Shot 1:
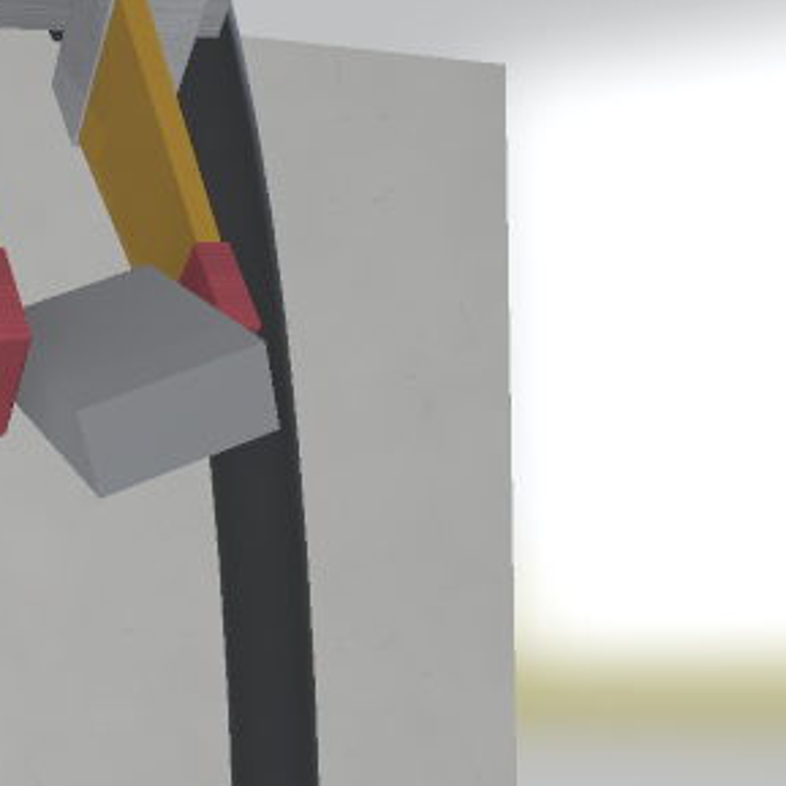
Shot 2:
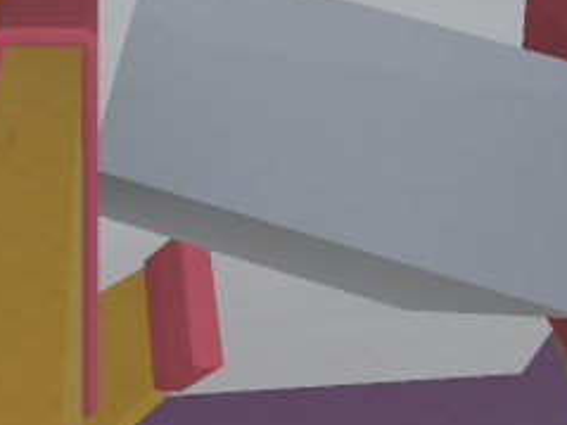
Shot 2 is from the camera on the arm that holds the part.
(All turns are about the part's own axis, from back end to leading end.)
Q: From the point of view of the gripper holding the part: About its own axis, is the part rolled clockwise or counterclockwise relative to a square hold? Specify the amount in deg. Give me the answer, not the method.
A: clockwise, 16°
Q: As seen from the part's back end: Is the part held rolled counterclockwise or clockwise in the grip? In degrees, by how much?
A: clockwise, 16°
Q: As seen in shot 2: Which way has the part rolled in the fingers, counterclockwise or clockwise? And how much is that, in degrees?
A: clockwise, 16°
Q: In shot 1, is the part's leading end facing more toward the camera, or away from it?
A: toward
